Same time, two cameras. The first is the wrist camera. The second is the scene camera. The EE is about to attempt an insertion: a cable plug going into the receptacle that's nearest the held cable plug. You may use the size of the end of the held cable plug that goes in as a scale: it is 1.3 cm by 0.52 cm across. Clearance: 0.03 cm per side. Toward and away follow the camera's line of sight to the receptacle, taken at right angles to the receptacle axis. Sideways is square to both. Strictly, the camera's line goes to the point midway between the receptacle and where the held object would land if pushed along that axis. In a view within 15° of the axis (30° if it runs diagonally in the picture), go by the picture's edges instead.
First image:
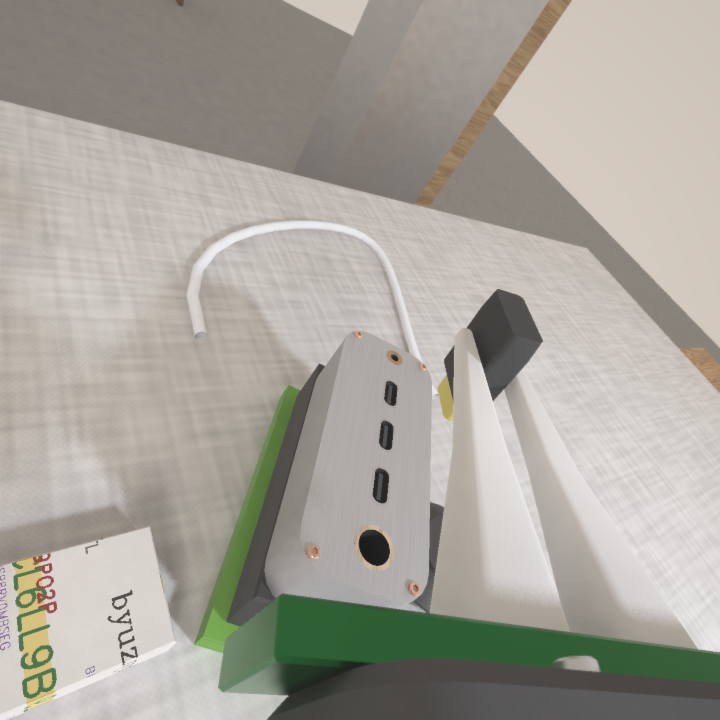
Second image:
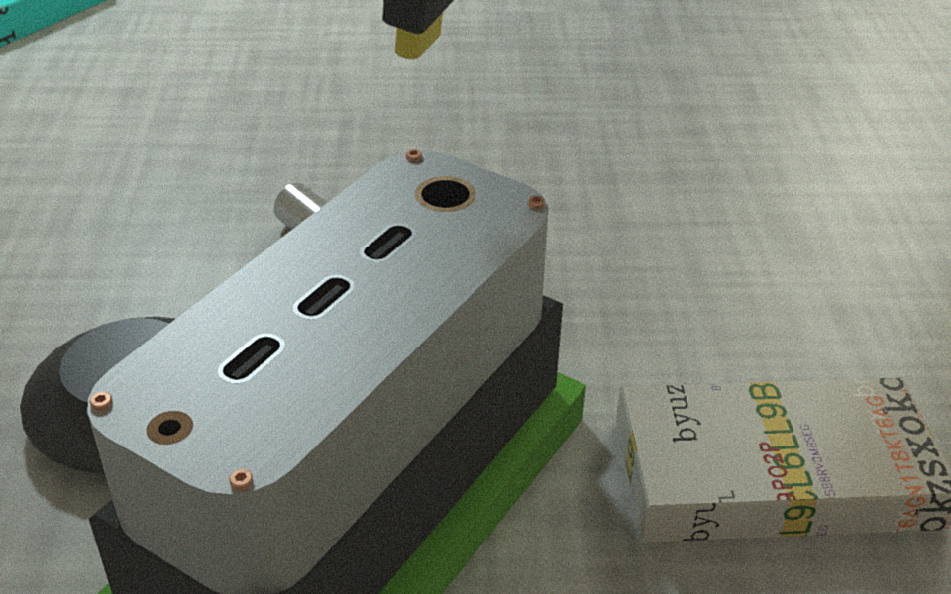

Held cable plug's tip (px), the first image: [448, 403]
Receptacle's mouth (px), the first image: [381, 485]
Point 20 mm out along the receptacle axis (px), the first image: [412, 457]
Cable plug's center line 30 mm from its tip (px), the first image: [510, 324]
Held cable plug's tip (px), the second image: [417, 43]
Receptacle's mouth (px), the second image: [388, 242]
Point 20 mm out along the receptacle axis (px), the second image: [384, 166]
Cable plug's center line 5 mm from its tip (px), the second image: [420, 20]
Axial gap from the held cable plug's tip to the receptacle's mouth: 50 mm
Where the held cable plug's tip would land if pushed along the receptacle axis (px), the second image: [421, 248]
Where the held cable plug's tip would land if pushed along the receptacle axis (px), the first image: [361, 483]
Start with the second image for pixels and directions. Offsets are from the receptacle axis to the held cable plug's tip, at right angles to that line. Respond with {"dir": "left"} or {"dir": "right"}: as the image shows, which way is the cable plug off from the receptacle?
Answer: {"dir": "right"}
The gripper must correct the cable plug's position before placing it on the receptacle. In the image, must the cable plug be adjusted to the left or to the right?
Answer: To the left
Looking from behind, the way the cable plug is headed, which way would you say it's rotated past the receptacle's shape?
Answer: Counterclockwise.
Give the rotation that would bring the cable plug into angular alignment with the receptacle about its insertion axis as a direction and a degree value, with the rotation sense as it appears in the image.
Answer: clockwise 9.9 deg
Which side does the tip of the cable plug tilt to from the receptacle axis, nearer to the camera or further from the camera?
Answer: Further
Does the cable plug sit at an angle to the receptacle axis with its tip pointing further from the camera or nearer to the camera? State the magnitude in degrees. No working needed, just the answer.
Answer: Further, 4.9°
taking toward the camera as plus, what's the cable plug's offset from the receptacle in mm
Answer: +2 mm
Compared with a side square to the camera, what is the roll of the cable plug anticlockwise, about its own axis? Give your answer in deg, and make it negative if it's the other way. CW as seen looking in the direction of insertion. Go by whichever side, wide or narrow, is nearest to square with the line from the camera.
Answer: -22.5
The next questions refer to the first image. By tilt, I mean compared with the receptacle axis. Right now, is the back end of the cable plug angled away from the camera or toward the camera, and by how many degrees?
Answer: Toward the camera, 3.6 degrees
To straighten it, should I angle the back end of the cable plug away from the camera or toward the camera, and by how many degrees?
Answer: Away from the camera, 3.6 degrees
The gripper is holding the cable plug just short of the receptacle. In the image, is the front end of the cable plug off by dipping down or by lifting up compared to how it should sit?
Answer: down
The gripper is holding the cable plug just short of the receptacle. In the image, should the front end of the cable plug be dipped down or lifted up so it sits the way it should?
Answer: up
